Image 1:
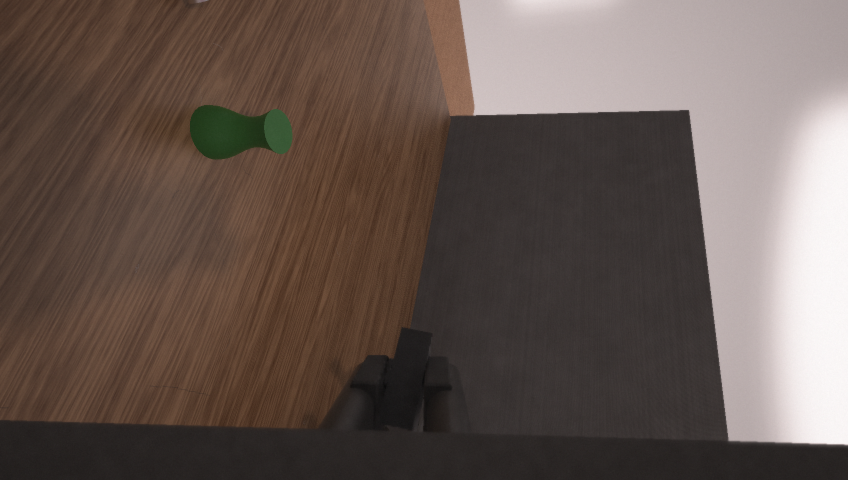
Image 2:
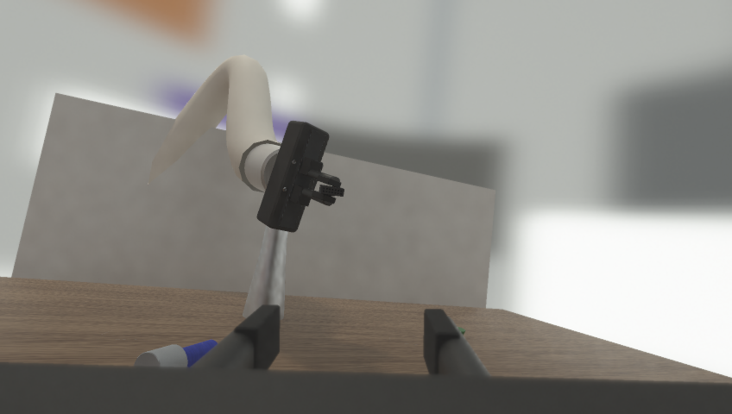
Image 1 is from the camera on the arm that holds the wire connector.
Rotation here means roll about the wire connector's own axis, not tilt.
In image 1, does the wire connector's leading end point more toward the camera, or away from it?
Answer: Away
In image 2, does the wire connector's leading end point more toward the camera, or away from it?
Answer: Toward
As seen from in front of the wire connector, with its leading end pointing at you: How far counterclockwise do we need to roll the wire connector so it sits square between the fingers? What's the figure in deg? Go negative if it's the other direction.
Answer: -11
